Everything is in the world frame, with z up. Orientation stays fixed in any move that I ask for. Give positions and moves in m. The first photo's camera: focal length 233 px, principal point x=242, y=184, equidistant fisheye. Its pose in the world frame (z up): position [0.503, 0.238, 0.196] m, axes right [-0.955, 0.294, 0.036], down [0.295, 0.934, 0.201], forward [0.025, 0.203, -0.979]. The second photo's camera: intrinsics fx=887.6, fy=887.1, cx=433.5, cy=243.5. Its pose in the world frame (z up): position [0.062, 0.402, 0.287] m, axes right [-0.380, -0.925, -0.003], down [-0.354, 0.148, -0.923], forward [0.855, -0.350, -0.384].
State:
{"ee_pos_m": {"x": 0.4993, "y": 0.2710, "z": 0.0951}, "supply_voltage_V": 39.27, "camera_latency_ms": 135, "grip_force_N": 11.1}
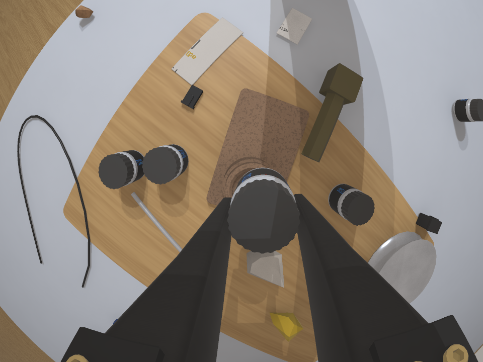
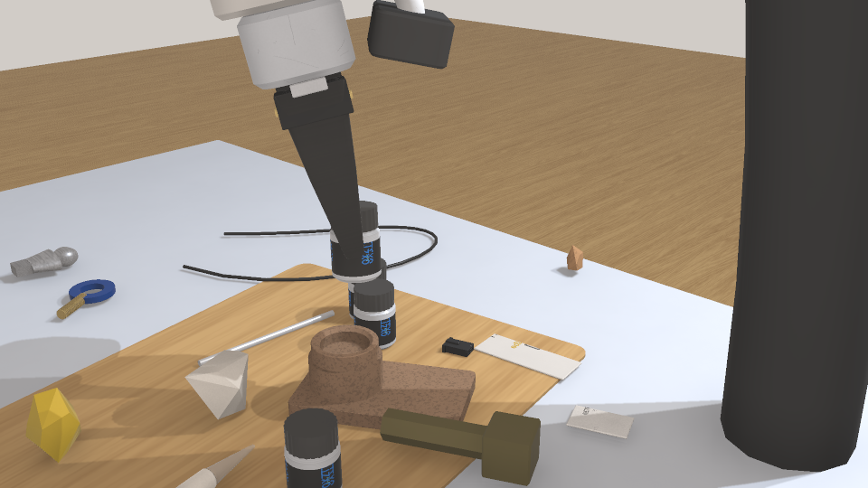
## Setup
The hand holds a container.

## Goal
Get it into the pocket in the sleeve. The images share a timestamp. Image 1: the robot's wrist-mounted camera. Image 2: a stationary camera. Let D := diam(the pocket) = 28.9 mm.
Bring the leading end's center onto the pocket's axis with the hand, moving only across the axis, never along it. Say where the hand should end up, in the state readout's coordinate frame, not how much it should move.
{"x": 0.5036, "y": 0.2786, "z": 0.0951}
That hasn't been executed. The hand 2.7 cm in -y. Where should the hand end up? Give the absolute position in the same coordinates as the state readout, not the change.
{"x": 0.4993, "y": 0.2440, "z": 0.0951}
